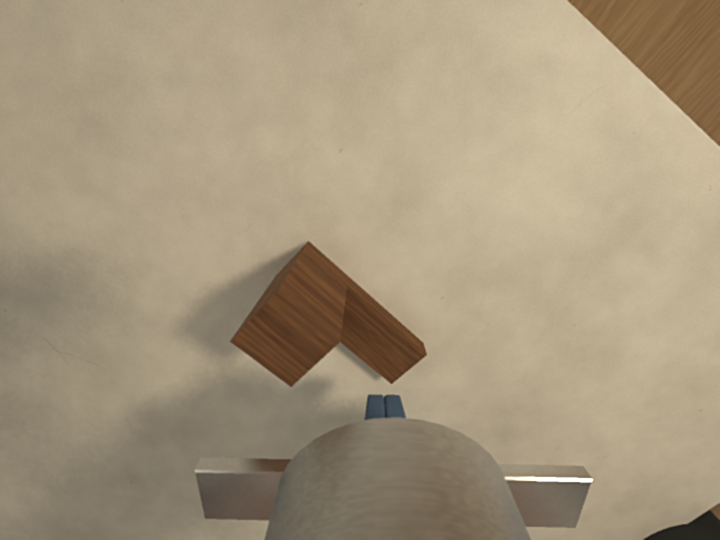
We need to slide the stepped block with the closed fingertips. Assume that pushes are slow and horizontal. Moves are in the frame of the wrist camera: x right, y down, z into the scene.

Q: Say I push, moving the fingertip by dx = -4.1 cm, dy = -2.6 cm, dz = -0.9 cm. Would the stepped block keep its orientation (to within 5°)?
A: No.

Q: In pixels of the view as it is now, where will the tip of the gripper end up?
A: (295, 353)
